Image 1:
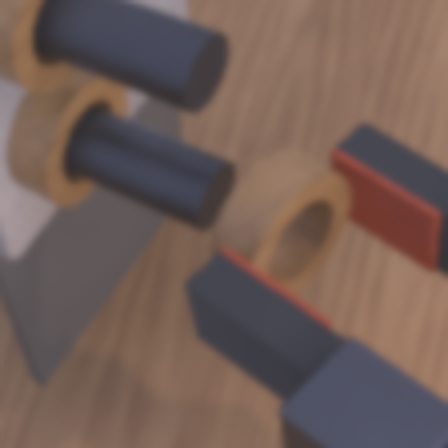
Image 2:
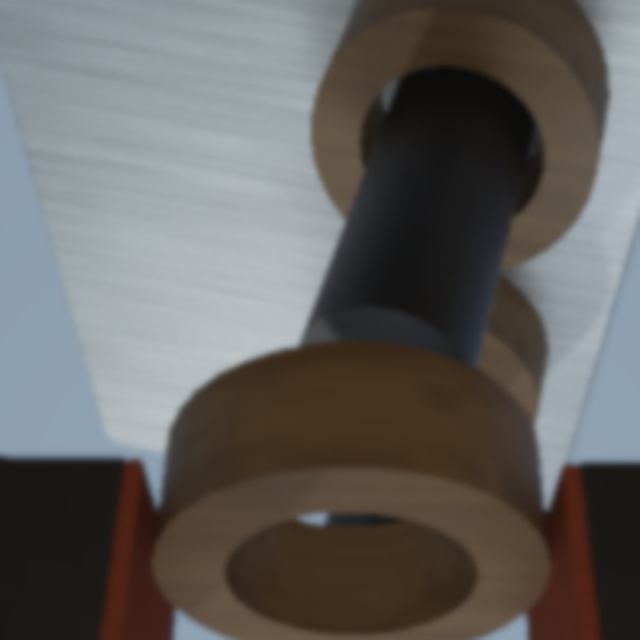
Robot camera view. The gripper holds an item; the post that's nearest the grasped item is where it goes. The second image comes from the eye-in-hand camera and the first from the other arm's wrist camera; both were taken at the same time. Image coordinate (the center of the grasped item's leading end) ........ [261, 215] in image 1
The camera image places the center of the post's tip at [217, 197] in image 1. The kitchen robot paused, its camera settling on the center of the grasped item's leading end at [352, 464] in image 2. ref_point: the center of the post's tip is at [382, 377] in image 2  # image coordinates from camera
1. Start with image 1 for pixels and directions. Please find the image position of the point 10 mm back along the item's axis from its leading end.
[296, 239]
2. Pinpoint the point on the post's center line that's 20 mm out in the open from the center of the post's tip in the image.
[300, 232]
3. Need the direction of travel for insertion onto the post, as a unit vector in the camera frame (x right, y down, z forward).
[-0.88, -0.40, 0.25]
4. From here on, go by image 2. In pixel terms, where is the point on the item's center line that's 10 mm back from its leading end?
[351, 566]
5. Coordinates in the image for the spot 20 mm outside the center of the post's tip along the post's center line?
[328, 553]
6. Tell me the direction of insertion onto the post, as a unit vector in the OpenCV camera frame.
[0.24, -0.82, 0.53]
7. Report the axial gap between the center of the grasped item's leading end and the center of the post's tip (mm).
10.6
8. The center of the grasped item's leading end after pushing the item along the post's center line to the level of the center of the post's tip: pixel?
[380, 376]
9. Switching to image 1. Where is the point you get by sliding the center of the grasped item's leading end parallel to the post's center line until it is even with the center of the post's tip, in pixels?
[217, 196]
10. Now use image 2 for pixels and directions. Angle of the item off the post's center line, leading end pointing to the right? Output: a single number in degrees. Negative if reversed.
-14
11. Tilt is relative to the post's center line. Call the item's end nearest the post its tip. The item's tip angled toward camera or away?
toward
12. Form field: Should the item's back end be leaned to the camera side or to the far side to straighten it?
The back end should be leaned 2° to the camera side.
